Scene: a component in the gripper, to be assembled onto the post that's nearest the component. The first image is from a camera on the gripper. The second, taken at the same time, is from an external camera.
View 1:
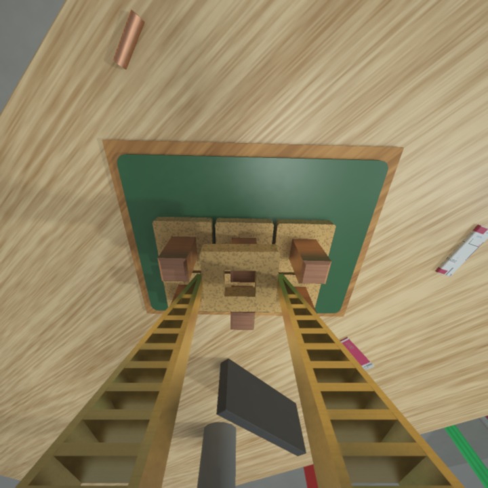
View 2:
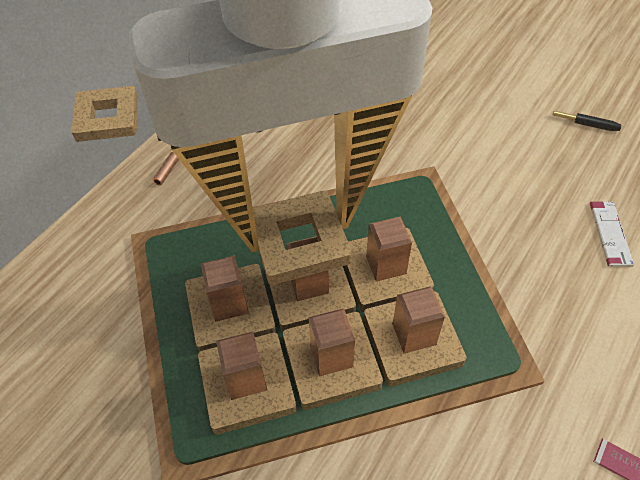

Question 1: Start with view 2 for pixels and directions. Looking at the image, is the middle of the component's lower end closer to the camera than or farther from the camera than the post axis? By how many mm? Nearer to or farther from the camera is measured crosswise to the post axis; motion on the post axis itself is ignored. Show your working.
View 2: leading end at [299, 241], post at [307, 251]
View 1: leading end at [239, 275], post at [244, 273]
Let g be the gap along the axis, d the offset away from view 2's camera, and s the offset to the right in view 2
s ≈ -3.9 mm
In view 2 it looks 5.9 mm out along the axis: 0.56 g + 0.83 d + 0.01 s = 5.9
In view 1 it looks 1.2 mm out along the axis: 0.58 g - 0.79 d + 0.21 s = 1.2
Solving: g = 6.9 mm, d = 2.5 mm
Final answer: farther, 2.5 mm
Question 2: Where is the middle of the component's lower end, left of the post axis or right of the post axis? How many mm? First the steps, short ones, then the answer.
Leading end at [299, 241], post at [307, 251]
Gap along the axis ≈ 6.9 mm
Pushed straight on, it lands at [300, 248]
Its miss has a component of 6.7 px left
Scale that way ≈ 1.72 px/mm
Offset = 6.7 / 1.72 = 3.9 mm
Final answer: left, 3.9 mm
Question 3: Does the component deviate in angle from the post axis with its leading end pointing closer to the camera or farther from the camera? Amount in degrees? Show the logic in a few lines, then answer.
Leading end at [299, 241]
10 mm back along its center line: [298, 230]
If it were straight, that would be at [298, 230]
The difference has a component of 0.0 px closer to the camera
At about 1.44 px/mm, that's 0.0 / 1.44 = 0.0 mm
Its rear end leans asin(0.0 / 10) = 0° that way
Final answer: 0°
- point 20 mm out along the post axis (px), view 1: [245, 291]
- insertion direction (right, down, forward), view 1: [0.00, -0.48, 0.88]
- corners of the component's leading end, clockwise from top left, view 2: [249, 219], [327, 200], [352, 263], [269, 286]
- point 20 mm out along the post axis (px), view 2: [305, 230]
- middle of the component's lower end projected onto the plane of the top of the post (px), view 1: [239, 269]
